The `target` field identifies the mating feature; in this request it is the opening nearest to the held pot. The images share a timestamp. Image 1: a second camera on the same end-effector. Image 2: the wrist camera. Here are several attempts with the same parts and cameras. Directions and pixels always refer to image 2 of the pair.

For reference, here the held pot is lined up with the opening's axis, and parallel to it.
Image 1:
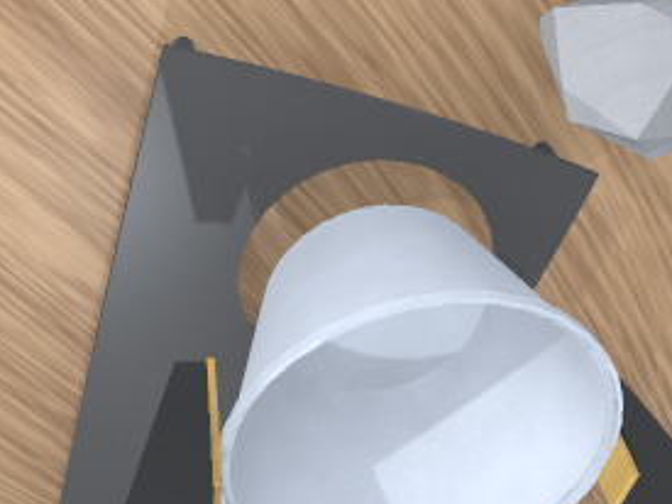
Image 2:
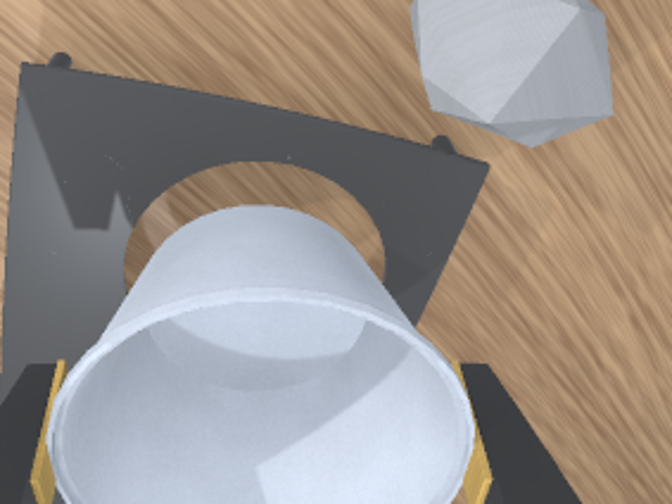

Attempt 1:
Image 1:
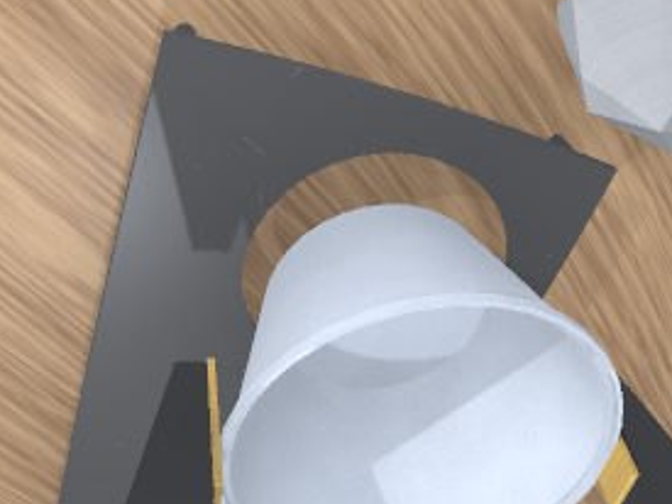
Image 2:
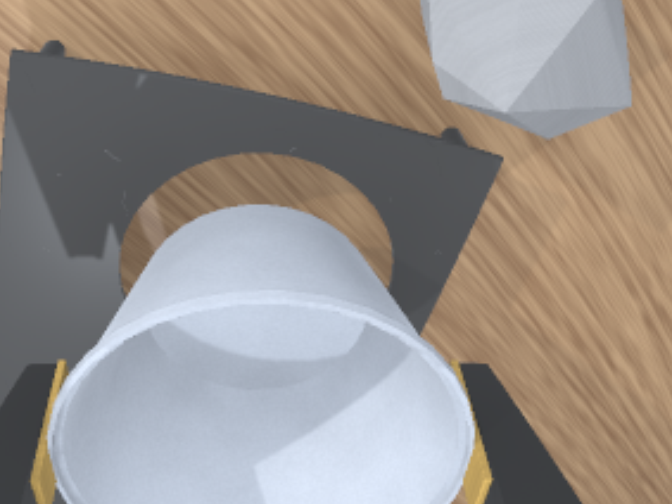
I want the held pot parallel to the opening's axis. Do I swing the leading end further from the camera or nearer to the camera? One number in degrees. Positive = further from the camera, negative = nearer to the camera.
1
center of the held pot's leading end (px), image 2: (256, 305)
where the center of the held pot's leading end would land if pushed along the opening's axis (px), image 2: (256, 294)
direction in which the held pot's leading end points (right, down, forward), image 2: [0.02, -0.71, 0.70]
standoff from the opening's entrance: 4.2 mm

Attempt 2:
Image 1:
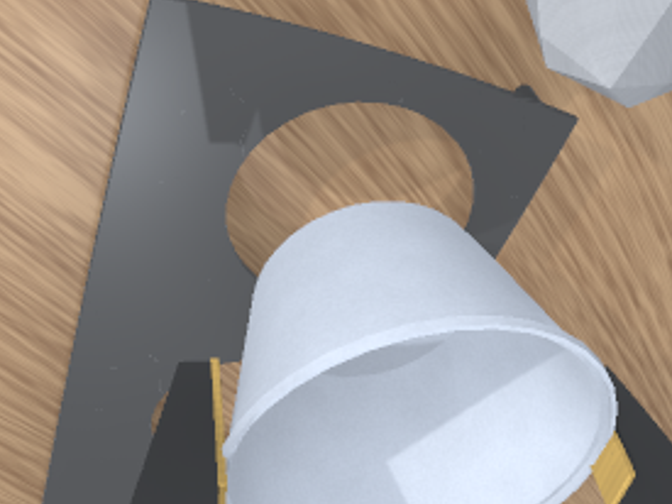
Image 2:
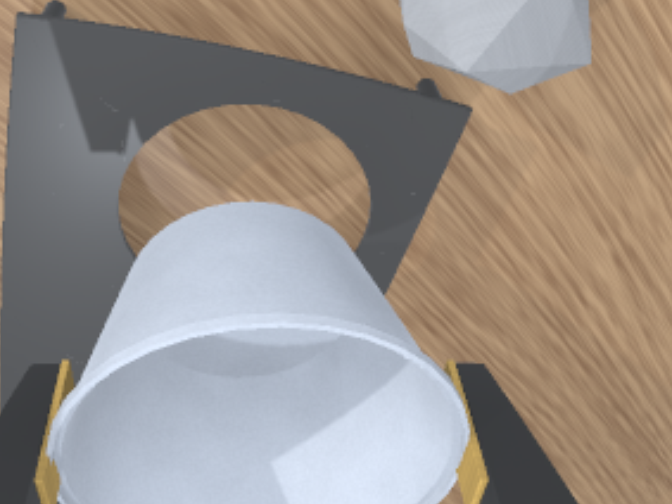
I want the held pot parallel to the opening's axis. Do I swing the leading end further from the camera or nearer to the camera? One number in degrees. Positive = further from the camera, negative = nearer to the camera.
0
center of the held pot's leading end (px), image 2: (244, 298)
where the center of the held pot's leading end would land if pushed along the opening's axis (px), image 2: (243, 228)
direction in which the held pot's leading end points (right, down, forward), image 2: [-0.04, -0.77, 0.64]
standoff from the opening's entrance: 25.7 mm

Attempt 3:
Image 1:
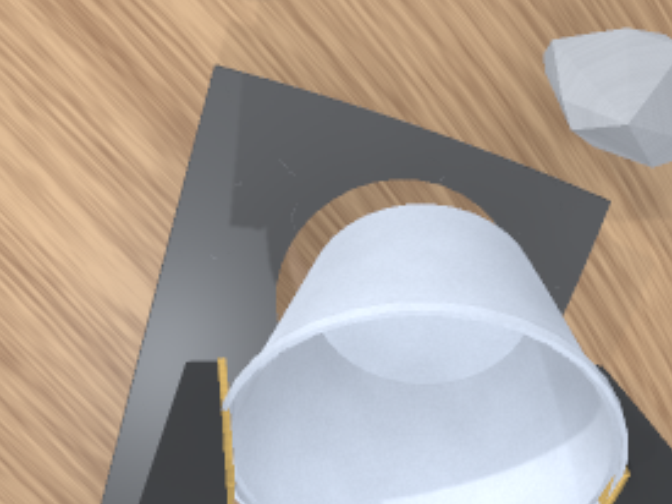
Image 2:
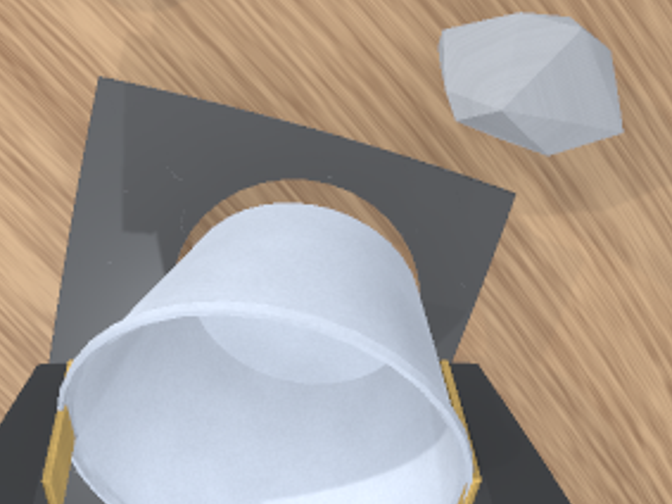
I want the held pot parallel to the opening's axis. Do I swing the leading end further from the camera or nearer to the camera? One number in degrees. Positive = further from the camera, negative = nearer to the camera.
21
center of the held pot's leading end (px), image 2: (301, 301)
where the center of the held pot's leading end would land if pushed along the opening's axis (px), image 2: (303, 276)
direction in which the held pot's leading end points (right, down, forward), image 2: [0.23, -0.73, 0.64]
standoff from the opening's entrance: 17.3 mm
